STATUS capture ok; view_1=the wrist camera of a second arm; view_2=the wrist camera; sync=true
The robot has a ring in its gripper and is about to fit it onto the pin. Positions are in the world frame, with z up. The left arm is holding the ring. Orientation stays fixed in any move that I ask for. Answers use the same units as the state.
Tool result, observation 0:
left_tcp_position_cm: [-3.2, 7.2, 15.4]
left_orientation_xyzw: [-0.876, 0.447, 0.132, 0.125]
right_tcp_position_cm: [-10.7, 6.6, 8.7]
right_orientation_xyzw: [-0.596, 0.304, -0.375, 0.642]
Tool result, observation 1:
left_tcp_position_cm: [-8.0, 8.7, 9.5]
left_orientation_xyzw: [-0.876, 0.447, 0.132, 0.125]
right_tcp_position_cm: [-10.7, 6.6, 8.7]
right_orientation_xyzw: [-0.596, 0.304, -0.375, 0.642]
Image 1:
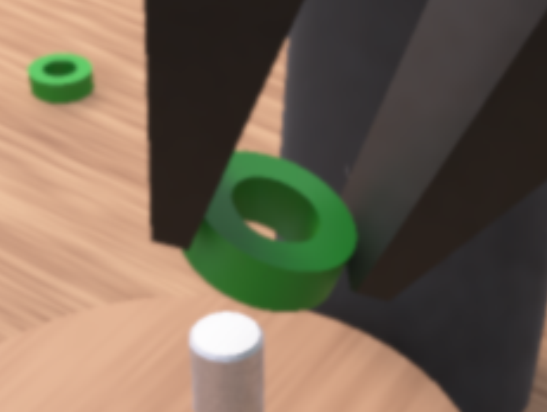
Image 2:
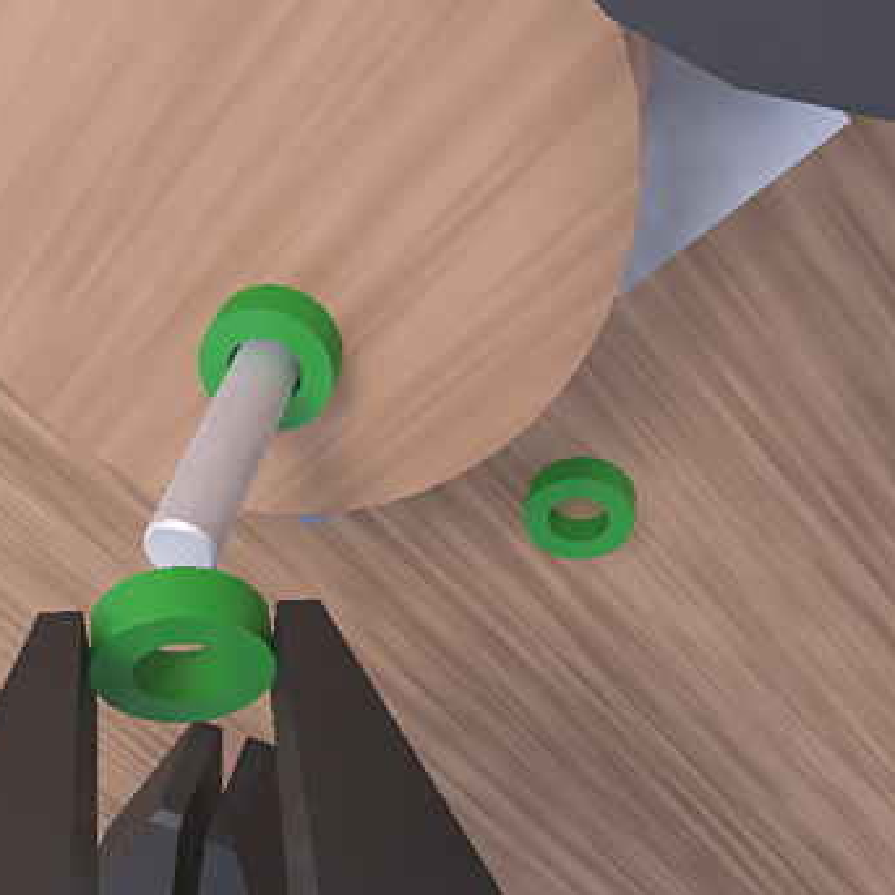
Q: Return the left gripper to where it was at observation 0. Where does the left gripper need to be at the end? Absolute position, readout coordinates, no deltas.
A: [-3.2, 7.2, 15.4]
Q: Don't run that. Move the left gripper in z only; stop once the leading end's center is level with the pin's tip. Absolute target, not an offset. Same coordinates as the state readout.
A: [-8.0, 8.7, 8.5]
